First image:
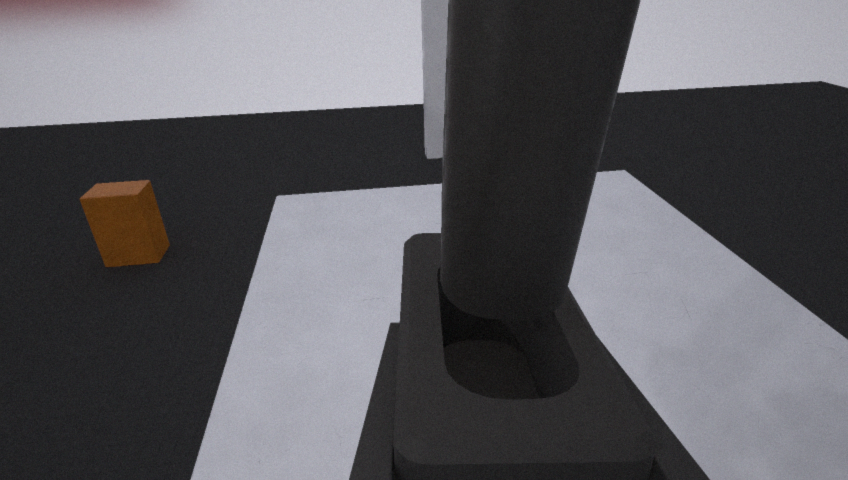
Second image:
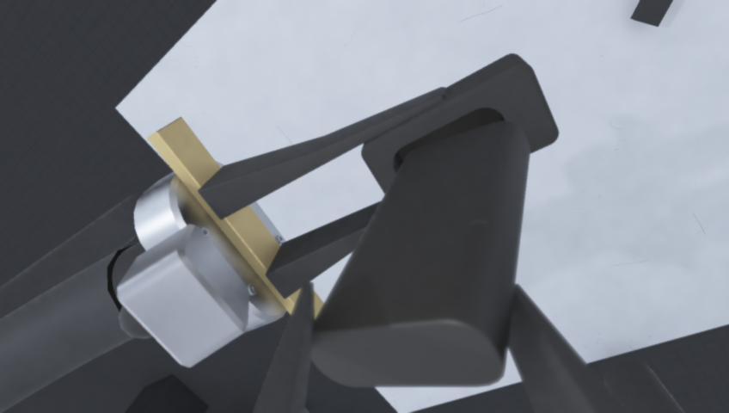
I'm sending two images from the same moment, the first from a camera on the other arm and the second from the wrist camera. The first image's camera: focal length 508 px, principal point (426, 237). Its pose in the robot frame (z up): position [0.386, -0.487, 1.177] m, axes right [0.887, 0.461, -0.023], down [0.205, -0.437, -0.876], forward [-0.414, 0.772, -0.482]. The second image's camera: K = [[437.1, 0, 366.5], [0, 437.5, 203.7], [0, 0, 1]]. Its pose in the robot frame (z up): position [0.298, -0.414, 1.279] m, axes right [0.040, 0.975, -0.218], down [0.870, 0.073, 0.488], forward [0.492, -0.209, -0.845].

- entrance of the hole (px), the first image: (496, 311)
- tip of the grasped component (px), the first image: (495, 225)
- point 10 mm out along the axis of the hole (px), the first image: (500, 258)
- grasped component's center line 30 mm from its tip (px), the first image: (516, 45)
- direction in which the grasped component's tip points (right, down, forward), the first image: [-0.01, 0.79, 0.62]
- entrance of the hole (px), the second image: (449, 150)
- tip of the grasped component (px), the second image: (463, 158)
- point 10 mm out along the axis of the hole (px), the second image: (451, 160)
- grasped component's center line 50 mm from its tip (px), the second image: (430, 253)
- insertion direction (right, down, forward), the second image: [0.12, -0.47, 0.88]
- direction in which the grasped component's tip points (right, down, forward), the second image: [0.34, -0.56, 0.75]
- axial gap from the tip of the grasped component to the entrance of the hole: 14.1 mm
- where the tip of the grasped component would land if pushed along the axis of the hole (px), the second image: (460, 144)
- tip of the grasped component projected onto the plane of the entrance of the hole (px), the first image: (491, 297)

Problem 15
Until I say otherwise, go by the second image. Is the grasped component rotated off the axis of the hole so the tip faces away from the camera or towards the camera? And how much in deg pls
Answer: towards, 5°

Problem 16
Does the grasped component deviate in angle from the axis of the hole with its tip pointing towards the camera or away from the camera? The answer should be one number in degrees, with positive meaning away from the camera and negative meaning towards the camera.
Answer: -5

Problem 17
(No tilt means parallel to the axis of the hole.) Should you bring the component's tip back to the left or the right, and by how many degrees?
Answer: The left, 15°

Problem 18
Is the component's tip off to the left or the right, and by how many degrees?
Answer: The right, 15°

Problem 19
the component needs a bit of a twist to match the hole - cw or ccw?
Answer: ccw

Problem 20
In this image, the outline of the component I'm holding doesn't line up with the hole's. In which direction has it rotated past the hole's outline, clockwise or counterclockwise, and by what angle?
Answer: Clockwise, 3°.

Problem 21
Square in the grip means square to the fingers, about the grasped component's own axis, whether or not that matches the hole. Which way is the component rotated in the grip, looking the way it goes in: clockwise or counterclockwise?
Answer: counterclockwise

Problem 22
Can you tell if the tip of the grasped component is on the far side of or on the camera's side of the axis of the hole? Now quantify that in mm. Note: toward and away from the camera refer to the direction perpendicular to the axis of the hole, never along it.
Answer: camera's side, 1.6 mm

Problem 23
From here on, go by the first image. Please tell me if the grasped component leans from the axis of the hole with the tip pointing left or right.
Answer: left

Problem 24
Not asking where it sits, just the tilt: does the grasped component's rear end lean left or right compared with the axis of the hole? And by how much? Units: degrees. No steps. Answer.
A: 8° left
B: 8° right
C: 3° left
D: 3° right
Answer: D

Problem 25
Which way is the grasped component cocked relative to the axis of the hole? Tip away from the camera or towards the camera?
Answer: away

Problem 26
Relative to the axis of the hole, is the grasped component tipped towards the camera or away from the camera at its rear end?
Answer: towards
